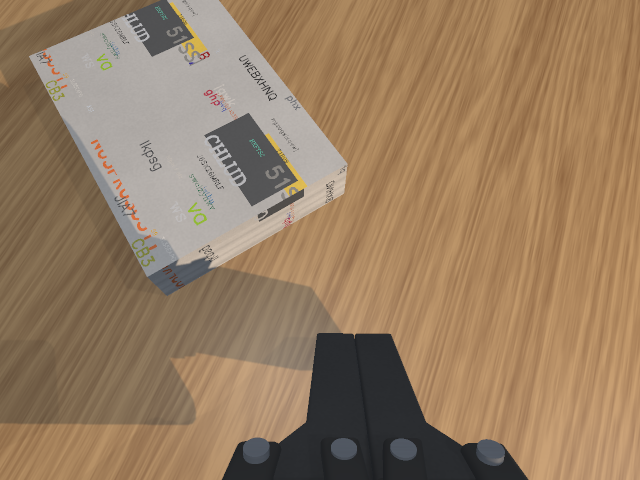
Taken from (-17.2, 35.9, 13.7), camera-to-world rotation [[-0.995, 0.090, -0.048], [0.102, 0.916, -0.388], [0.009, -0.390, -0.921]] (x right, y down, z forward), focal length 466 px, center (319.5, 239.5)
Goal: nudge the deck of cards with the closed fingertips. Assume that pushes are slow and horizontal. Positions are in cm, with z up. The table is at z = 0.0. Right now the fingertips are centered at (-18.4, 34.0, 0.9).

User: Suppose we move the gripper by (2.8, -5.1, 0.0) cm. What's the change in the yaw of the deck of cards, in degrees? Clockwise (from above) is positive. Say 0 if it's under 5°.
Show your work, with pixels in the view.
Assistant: The push goes from (353, 359) to (241, 201).
In the view, it goes mostly up.
The center of mass is at (187, 125).
The push's line passes through the center of mass.
Pushing up, through the center of mass, slides it with almost no turn.
Answer: 0

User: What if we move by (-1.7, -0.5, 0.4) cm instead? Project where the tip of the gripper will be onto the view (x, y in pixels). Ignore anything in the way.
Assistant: (417, 333)
